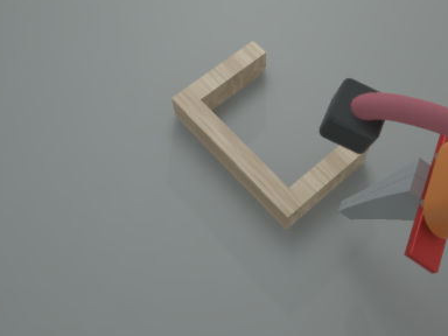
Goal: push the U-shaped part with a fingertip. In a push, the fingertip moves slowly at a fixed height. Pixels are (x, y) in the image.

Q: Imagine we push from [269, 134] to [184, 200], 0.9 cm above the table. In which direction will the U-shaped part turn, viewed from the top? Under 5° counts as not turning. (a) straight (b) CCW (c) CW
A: a
